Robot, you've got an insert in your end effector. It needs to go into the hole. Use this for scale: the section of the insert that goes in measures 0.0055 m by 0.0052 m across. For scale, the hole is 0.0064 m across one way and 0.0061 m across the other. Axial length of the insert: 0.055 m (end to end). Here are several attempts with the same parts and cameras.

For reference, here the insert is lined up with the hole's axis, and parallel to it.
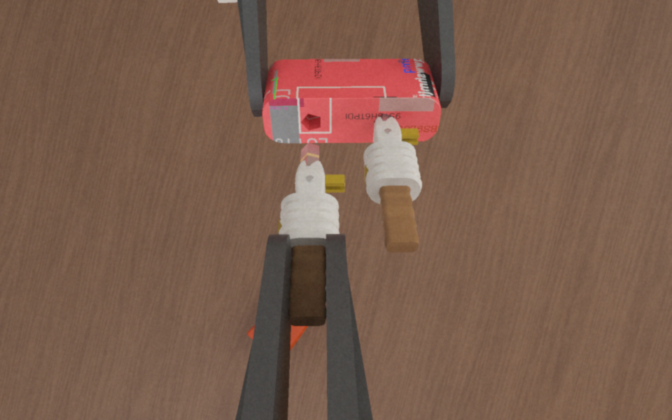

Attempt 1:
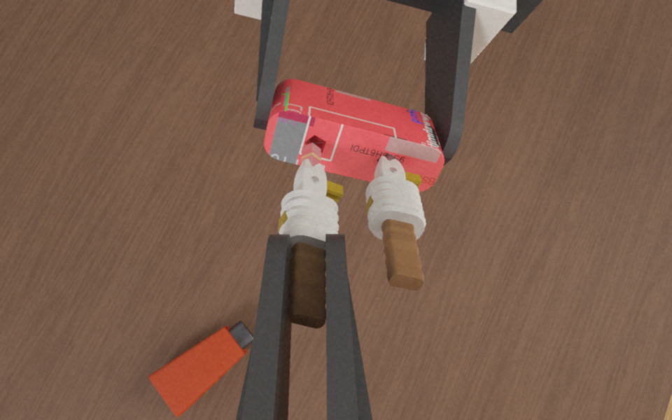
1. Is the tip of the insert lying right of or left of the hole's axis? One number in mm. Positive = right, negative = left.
-1.2
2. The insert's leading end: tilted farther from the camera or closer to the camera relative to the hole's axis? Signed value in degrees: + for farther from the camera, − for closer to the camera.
-9
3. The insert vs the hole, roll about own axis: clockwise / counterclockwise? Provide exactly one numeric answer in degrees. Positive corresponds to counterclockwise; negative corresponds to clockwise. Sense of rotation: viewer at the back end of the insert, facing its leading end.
-12
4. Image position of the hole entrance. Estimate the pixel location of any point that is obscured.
(315, 144)
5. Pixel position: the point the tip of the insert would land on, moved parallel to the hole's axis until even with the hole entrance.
(311, 144)
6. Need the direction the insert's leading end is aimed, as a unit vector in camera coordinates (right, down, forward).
[-0.02, -0.74, 0.67]

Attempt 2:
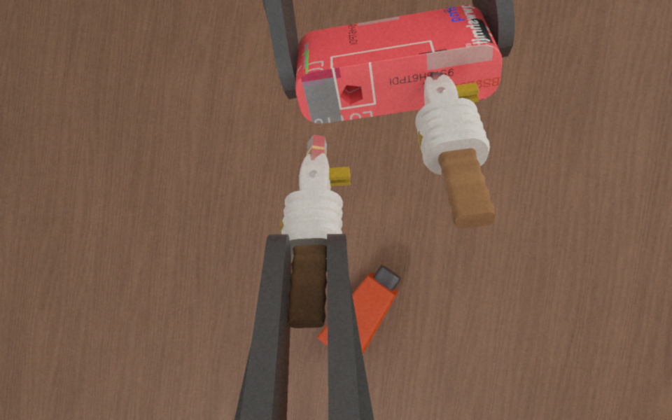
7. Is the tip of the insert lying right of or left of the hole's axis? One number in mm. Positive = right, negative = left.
-9.8
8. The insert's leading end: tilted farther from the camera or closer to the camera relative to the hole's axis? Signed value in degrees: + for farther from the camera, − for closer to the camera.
-5
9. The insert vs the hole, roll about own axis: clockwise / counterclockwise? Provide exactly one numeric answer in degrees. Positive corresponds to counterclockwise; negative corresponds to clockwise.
-2
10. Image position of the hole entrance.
(352, 94)
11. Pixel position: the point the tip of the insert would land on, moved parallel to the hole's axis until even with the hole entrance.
(317, 133)
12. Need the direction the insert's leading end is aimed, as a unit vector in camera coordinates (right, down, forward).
[0.03, -0.79, 0.61]
